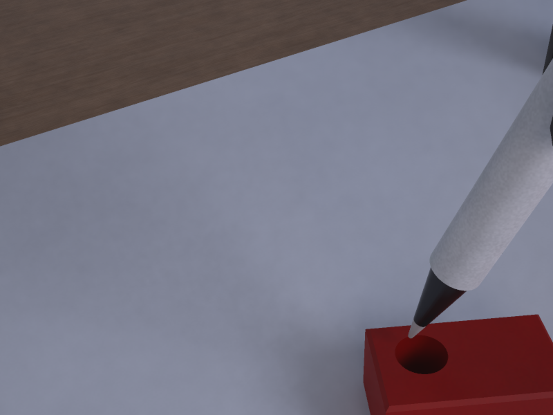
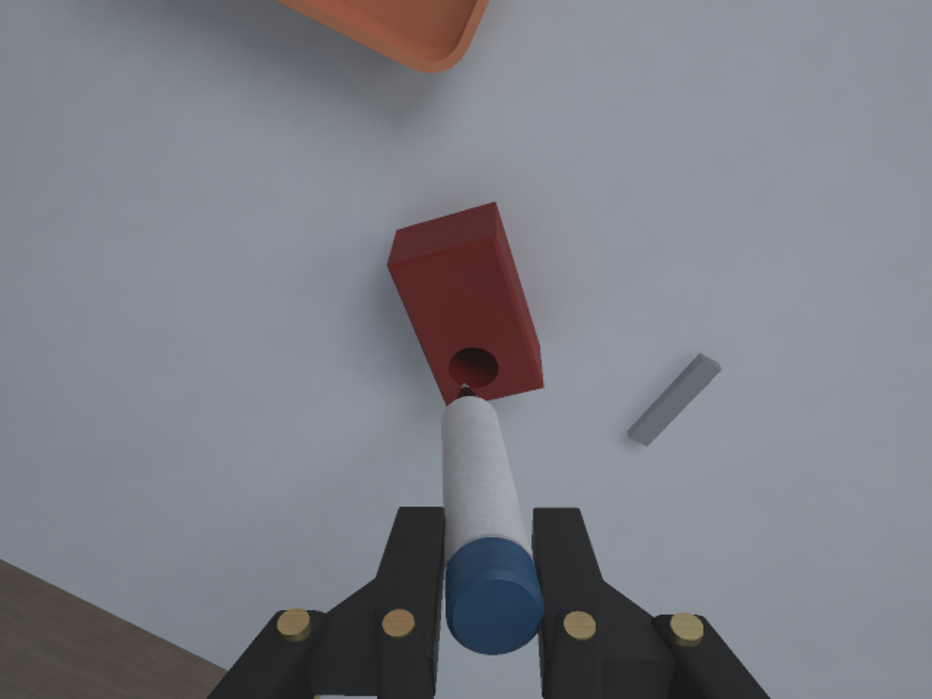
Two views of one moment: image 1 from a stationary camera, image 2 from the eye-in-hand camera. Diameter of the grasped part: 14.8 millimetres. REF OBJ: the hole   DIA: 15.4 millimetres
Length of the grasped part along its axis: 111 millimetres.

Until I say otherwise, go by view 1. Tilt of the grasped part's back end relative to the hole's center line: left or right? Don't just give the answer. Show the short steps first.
Leading end at (410, 336)
50 mm back along its center line: (487, 221)
If it were straight, that would be at (422, 197)
The difference has a component of 66.0 px right
At about 4.09 px/mm, that's 66.0 / 4.09 = 16.1 mm
Its back end leans asin(16.1 / 50) = 19° that way, so its leading end points left
=> Right
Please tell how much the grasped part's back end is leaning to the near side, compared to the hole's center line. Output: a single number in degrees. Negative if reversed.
5
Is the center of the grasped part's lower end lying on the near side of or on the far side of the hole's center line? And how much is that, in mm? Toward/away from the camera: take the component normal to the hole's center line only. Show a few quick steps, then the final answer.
View 1: leading end at (410, 336), hole at (421, 354)
View 2: leading end at (464, 385), hole at (473, 368)
Let g be the gap along the axis, d the offset away from view 1's camera, and s the offset to the right in view 1
s ≈ -3.7 mm
In view 1 it looks 4.6 mm out along the axis: 0.69 g + 0.73 d + 0.01 s = 4.6
In view 2 it looks -2.5 mm across the axis (right is positive): -1.0 d - 0.04 s = -2.5
Solving: g = 3.9 mm, d = 2.6 mm
=> Far side, 2.6 mm
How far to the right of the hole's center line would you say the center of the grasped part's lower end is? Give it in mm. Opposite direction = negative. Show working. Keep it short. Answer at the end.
Leading end at (410, 336), hole at (421, 354)
Gap along the axis ≈ 4.1 mm
Pushed straight in, it lands at (409, 345)
Its miss has a component of 12.7 px left
Scale that way ≈ 3.47 px/mm
Offset = 12.7 / 3.47 = 3.7 mm
=> -3.7
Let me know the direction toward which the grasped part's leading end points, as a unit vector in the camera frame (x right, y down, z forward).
[-0.26, 0.68, 0.68]
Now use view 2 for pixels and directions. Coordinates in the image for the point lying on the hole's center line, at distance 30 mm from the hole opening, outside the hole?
(471, 432)
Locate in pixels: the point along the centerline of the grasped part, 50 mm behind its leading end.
(473, 451)
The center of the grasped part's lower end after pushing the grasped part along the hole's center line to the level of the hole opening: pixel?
(465, 377)
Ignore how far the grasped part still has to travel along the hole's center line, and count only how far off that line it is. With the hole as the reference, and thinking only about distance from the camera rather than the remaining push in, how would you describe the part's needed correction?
Closer to the camera
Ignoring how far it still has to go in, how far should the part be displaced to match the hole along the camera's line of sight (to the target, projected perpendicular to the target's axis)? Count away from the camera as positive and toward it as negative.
-3.8 mm
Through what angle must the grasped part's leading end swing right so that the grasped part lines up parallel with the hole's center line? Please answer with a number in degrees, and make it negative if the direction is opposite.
4
